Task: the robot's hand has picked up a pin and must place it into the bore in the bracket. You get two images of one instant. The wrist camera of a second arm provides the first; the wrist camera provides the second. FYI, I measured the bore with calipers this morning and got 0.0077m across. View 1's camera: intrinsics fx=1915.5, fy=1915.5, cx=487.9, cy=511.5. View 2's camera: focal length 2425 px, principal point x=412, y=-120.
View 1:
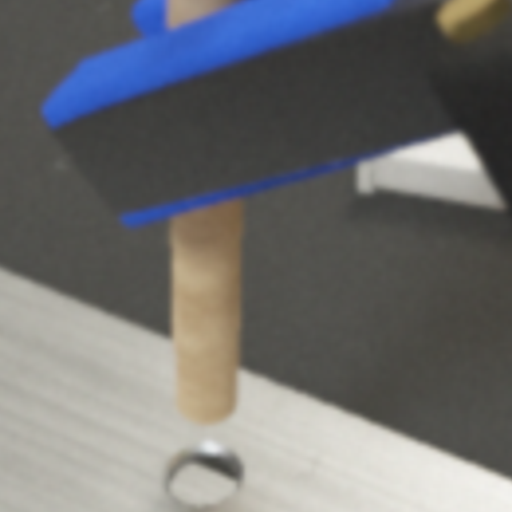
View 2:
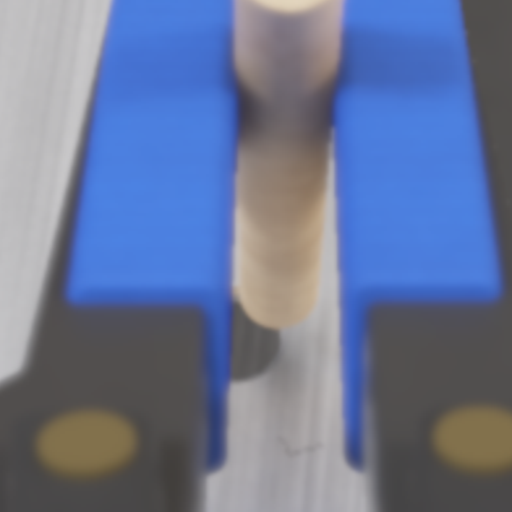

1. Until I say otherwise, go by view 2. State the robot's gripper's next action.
Swing the pin's upper end 6 degrees further from the camera, pivoting on its bottom. Shift the pin 3.7 mm to the left and 0.6 mm nearer to the camera. Then slide it straight in.
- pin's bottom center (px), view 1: x=206, y=401
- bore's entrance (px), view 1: x=203, y=474
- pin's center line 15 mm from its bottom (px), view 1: x=206, y=302
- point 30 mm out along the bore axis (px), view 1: x=169, y=267
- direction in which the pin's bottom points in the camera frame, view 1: [-0.12, 0.61, 0.78]
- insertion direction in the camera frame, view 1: [-0.01, 0.64, 0.77]
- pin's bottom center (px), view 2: x=279, y=290
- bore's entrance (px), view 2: x=236, y=333
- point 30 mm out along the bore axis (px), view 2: x=229, y=178
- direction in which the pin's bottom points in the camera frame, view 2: [-0.06, 0.45, 0.89]
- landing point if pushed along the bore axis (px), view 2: x=279, y=325
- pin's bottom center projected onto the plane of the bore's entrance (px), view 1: x=213, y=449

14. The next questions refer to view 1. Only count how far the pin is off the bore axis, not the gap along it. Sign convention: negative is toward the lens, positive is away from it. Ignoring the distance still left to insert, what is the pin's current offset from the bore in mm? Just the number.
3.4
